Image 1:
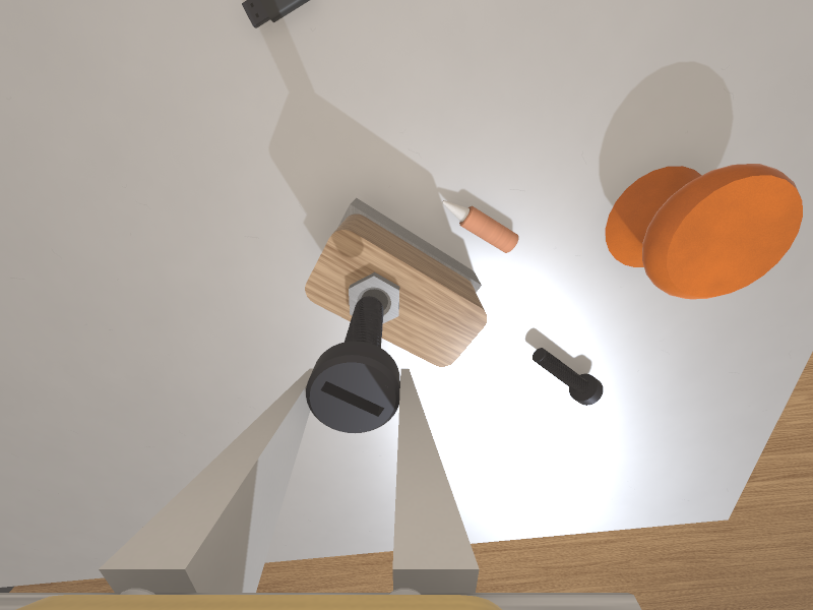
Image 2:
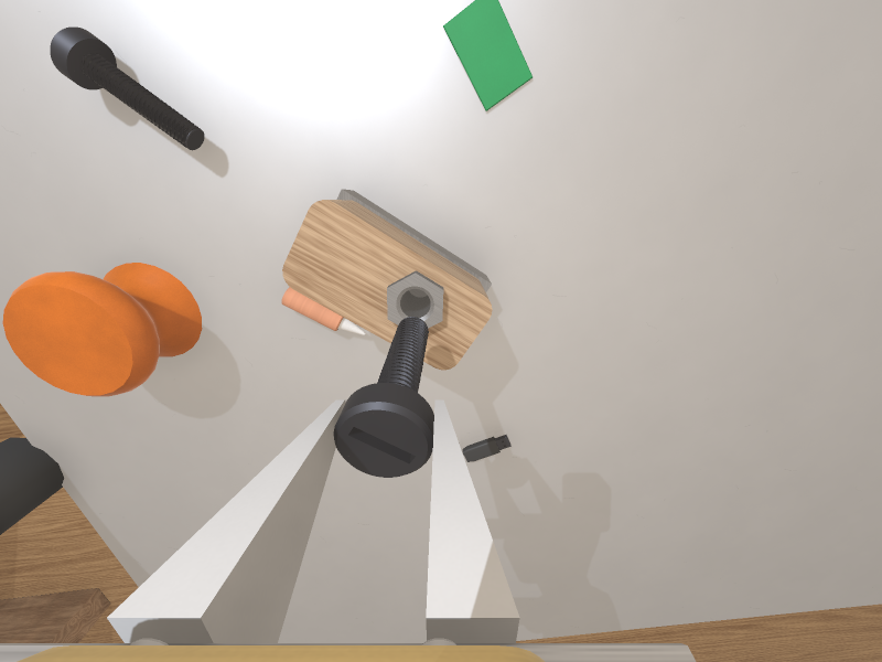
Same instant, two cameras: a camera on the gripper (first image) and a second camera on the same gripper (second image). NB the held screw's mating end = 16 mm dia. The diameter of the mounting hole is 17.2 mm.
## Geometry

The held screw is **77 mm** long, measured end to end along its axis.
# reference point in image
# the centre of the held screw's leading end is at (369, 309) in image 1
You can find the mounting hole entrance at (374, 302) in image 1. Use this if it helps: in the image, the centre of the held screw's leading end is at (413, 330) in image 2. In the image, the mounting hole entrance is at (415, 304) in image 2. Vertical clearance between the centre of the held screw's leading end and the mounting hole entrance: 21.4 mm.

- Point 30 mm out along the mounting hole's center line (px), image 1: (368, 327)
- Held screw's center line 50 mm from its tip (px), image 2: (397, 390)
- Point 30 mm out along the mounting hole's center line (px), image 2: (410, 323)
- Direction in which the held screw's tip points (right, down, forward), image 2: [0.04, -0.45, 0.89]
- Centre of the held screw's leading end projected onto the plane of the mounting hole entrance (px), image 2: (416, 316)
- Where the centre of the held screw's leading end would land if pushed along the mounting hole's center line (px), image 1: (373, 293)

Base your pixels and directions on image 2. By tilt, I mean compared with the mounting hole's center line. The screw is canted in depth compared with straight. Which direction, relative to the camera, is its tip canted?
Toward the camera

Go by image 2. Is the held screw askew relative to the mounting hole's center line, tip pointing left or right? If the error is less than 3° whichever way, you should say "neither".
neither

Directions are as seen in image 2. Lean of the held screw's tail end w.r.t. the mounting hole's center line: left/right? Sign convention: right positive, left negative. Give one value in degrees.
-1

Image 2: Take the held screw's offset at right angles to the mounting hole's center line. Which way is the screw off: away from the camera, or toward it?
away
